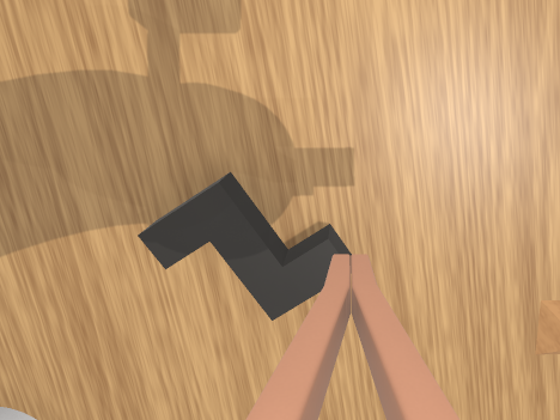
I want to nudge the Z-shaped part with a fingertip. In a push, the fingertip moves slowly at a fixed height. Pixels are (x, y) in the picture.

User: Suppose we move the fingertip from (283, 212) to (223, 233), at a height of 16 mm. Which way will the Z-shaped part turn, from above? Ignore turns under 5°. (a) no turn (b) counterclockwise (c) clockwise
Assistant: b
